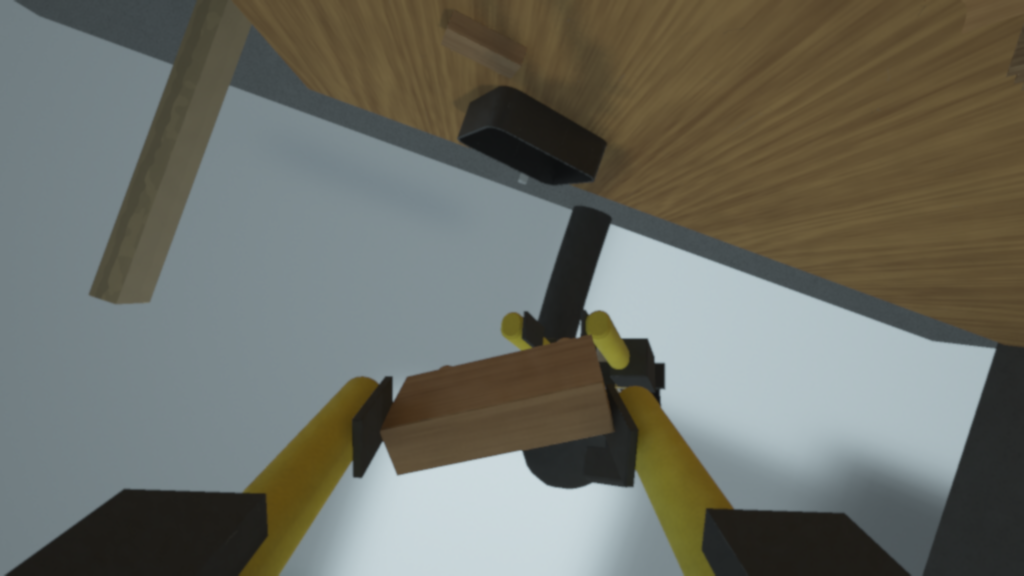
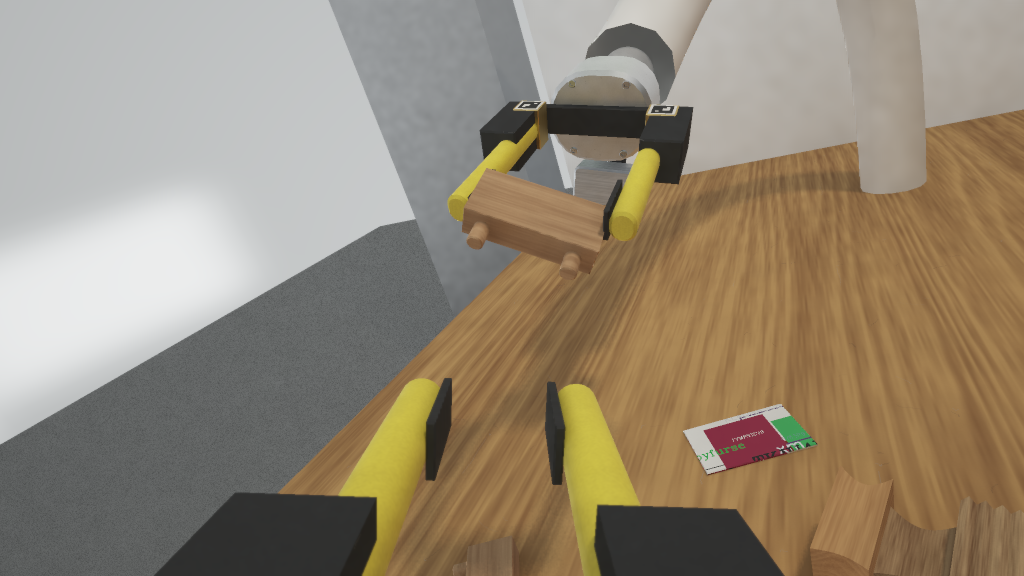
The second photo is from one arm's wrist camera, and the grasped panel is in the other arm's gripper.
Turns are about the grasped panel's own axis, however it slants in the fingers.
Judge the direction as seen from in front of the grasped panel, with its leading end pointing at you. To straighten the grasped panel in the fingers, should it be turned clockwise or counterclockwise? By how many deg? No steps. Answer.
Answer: 17 degrees counterclockwise
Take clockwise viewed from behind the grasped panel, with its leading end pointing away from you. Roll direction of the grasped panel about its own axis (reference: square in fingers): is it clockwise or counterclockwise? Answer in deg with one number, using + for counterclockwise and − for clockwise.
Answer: 17
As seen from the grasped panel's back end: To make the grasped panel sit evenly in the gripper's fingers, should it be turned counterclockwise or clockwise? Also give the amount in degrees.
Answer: 17 degrees clockwise
